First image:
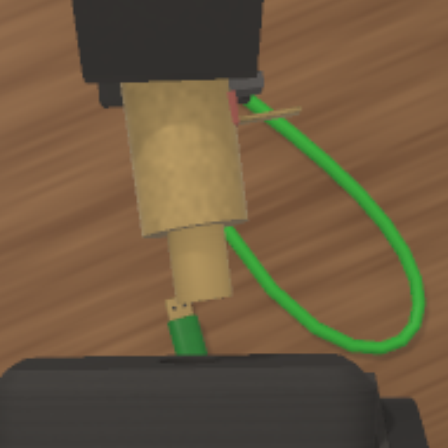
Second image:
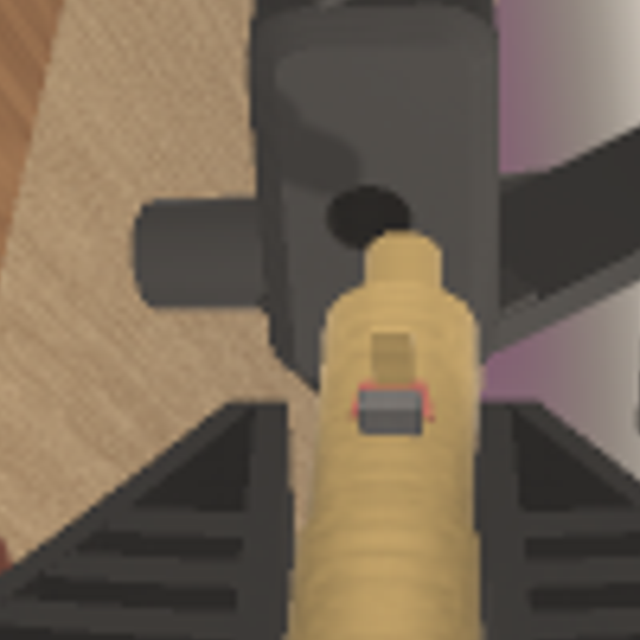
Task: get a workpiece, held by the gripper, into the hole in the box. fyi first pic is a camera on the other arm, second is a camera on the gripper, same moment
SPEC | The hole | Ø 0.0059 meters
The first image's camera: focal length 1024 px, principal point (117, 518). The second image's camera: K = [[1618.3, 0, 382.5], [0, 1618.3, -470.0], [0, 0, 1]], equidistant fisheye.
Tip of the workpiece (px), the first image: (204, 300)
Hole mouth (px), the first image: (189, 360)
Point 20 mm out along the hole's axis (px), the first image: (189, 136)
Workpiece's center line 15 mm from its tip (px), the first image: (181, 128)
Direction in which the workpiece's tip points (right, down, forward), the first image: [0.15, 0.97, 0.19]
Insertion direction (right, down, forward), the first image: [0.02, 0.97, 0.24]
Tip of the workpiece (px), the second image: (404, 256)
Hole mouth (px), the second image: (368, 219)
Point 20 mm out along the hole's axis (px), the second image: (365, 421)
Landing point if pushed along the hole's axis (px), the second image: (403, 204)
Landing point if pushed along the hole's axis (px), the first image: (204, 363)

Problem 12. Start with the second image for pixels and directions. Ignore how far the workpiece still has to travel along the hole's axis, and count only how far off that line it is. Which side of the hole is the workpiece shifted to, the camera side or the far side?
The camera side, 1.4 mm.

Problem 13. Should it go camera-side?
No.

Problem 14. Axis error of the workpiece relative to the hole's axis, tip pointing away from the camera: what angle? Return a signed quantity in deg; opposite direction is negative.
-7.8

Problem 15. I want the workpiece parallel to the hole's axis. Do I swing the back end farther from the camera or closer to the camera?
Closer

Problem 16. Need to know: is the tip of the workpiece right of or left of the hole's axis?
Right

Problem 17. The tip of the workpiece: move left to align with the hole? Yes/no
Yes

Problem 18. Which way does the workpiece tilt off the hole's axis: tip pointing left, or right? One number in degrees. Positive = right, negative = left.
2.6

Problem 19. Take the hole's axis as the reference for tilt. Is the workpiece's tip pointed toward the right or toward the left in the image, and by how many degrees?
Toward the right, 2.6°

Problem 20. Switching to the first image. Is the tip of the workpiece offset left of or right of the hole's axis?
Right

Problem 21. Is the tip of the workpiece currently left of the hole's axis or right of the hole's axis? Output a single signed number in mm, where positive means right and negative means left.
1.4
